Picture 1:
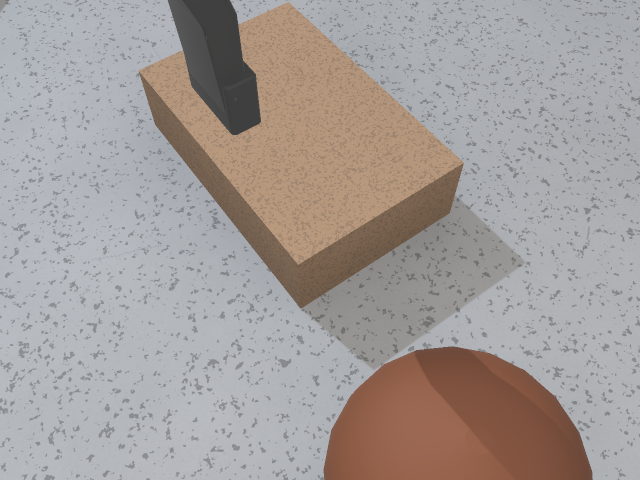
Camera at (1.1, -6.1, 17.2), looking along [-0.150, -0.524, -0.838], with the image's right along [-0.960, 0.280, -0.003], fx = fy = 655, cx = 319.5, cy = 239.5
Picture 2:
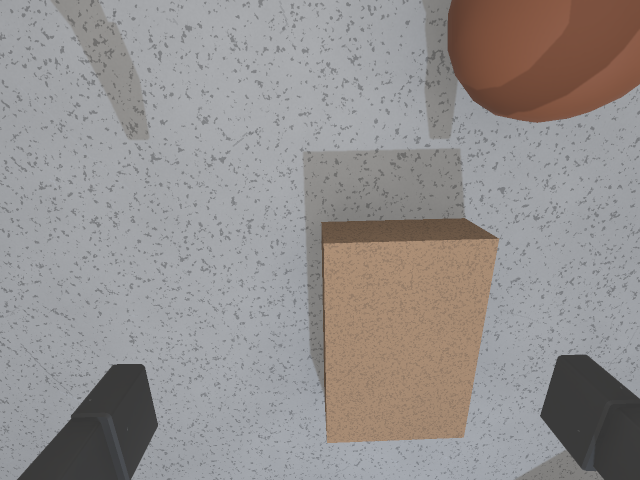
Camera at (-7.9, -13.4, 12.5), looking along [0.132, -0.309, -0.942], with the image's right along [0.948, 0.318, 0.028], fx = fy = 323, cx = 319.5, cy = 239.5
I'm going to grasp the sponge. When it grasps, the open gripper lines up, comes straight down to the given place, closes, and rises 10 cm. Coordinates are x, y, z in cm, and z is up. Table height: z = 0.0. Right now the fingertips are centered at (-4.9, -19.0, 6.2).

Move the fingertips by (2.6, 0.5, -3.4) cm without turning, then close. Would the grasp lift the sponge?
No
